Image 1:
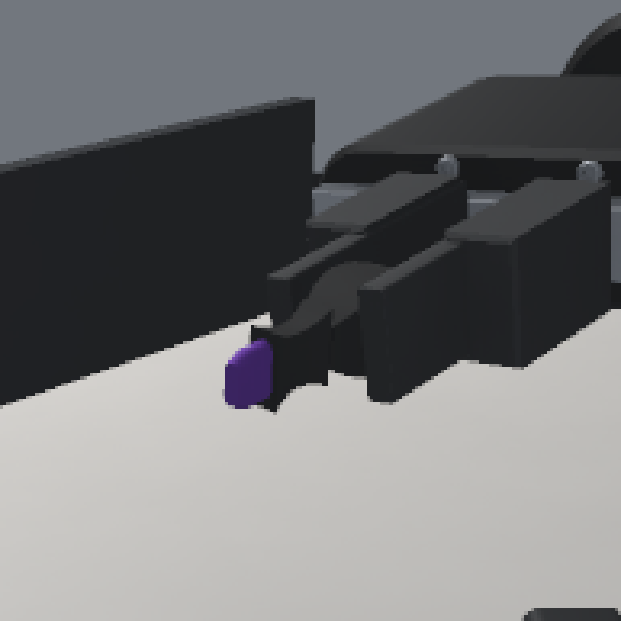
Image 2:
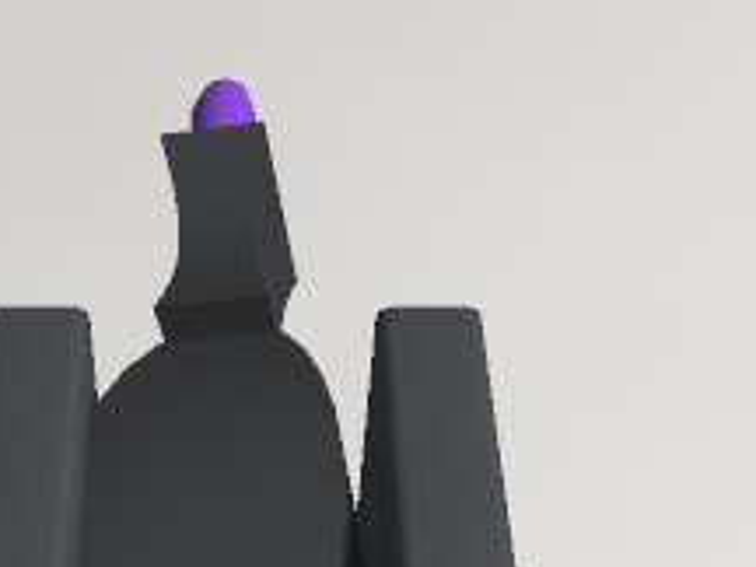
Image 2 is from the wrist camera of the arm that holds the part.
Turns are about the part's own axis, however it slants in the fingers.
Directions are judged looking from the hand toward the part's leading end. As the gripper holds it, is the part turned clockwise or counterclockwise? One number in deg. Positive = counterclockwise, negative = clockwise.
+10
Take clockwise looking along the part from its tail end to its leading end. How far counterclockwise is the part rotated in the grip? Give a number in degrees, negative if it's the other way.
+10
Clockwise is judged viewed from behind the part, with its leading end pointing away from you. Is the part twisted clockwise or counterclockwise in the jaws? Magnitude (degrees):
Counterclockwise, 10°
